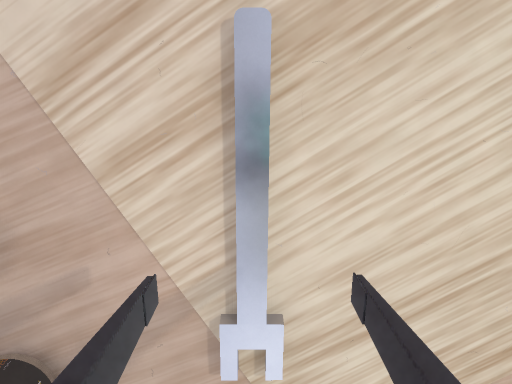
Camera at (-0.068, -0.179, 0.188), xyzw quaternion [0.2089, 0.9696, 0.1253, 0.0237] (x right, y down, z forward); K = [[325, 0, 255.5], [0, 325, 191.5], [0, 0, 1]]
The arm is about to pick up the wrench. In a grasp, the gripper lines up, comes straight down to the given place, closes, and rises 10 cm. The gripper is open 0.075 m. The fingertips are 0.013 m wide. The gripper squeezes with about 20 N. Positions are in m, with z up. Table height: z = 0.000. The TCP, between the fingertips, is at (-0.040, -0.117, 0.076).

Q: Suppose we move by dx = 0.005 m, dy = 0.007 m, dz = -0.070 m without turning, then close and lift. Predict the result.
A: It's held firmly, and lifts cleanly.

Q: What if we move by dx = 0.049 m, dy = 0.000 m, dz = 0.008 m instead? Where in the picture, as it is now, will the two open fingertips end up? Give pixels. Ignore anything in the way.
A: (35, 348) and (235, 347)

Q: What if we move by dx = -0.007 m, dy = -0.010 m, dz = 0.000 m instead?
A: (160, 260) and (358, 259)

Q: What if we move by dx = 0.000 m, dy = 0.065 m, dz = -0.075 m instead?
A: (238, 307) and (352, 306)

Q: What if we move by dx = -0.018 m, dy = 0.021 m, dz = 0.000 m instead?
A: (222, 313) and (412, 312)

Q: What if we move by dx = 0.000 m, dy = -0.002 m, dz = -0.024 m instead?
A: (170, 257) and (335, 256)

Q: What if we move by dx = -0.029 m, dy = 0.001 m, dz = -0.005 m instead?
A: (228, 256) and (418, 255)

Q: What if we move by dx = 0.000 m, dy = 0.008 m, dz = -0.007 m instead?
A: (171, 294) and (353, 293)
